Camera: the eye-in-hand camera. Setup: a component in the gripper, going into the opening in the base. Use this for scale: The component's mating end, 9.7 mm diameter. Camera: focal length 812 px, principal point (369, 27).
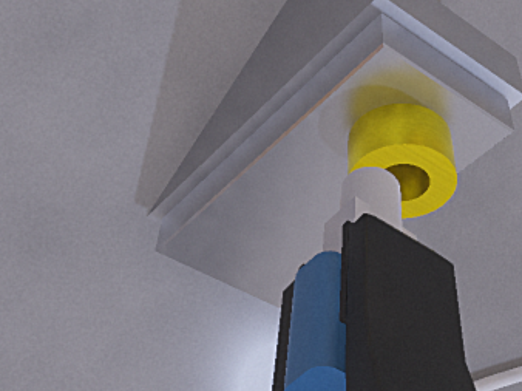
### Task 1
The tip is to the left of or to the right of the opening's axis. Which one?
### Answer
left
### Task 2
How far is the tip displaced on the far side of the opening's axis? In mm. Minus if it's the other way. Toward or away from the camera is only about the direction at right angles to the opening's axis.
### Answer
-11.1
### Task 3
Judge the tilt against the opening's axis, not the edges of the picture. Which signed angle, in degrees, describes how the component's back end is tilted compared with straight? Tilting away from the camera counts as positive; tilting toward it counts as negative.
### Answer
-7.8°
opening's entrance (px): (402, 182)
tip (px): (370, 188)
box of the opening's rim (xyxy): [374, 163, 430, 201]
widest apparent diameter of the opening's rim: 55 px
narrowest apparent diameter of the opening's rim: 37 px
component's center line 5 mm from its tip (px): (370, 209)
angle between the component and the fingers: 0.0°
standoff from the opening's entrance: 10.8 mm
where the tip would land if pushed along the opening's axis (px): (369, 141)
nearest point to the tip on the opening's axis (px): (405, 230)
